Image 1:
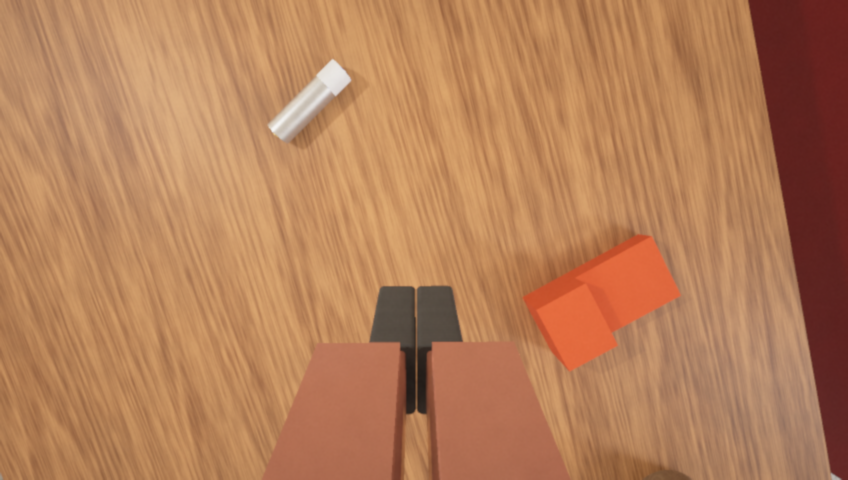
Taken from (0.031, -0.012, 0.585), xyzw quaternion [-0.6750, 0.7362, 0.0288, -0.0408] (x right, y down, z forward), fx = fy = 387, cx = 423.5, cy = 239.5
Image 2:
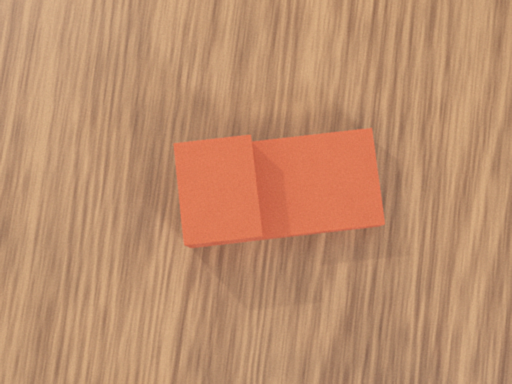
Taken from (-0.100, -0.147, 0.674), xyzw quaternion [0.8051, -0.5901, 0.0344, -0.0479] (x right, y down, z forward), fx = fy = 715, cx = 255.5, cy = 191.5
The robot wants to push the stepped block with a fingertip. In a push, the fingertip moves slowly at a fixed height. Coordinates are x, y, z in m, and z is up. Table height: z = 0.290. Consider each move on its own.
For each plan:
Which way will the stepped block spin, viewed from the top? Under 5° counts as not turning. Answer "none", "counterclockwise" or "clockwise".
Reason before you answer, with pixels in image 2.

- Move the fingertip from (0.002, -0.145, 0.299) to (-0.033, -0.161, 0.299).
Center of mass: (263, 189)
Path: (311, 92) to (319, 162)
Looking along the push, its line passes 0.032 m left of the center of mass.
Pushing on the left turns it clockwise.
Answer: clockwise

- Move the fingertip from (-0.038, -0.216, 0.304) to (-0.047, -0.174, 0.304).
Center of mass: (263, 189)
Path: (419, 201) to (336, 194)
The line of the push goes through the center of mass.
That leaves almost no lever to turn it.
Answer: none

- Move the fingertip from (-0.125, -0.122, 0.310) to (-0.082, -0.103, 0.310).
Center of mass: (263, 189)
Path: (194, 310) to (184, 215)
Looking along the push, its line passes 0.041 m left of the center of mass.
Pushing on the left turns it clockwise.
Answer: clockwise

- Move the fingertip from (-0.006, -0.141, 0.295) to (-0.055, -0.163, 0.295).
Center of mass: (263, 189)
Path: (298, 106) to (310, 204)
Looking along the push, its line passes 0.024 m left of the center of mass.
Pushing on the left turns it clockwise.
Answer: clockwise

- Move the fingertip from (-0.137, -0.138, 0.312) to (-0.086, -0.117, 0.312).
Center of mass: (263, 189)
Path: (216, 341) to (208, 232)
Looking along the push, its line passes 0.029 m left of the center of mass.
Pushing on the left turns it clockwise.
Answer: clockwise
